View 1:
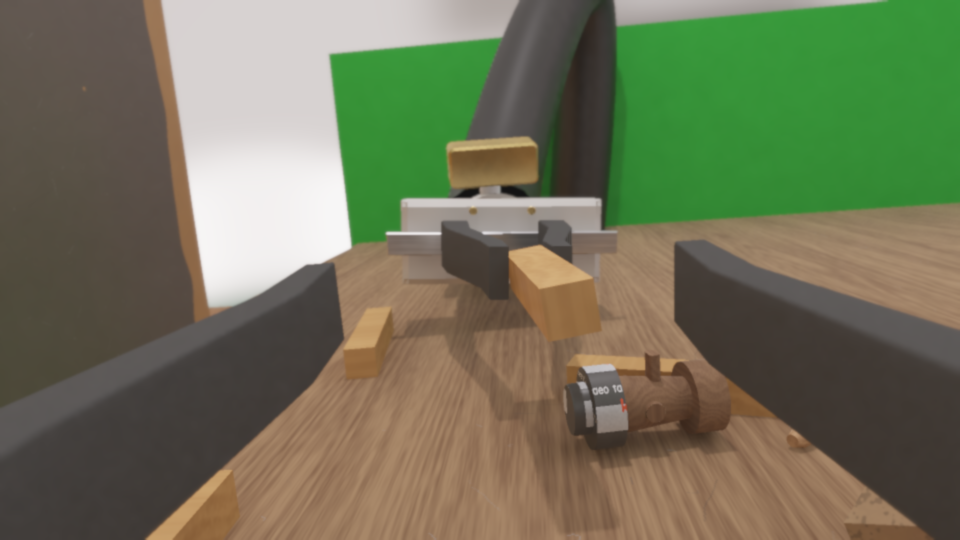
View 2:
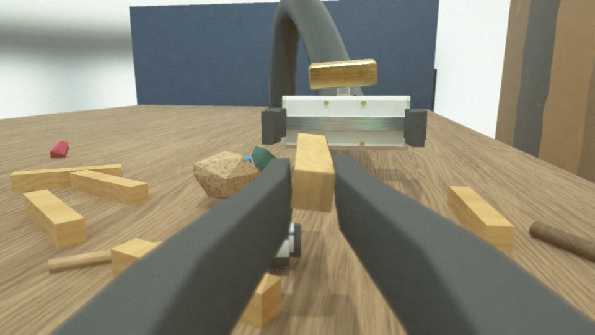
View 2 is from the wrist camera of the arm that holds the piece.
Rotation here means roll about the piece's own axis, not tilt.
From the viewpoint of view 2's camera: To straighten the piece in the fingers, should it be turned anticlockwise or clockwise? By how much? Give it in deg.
Anticlockwise, 10.5°

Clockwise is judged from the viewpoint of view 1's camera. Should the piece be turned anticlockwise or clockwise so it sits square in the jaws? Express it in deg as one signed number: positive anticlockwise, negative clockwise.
-10.5

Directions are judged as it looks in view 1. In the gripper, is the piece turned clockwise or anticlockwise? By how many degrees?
Anticlockwise, 10.5°

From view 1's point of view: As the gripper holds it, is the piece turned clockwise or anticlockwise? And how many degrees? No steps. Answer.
Anticlockwise, 10.5°
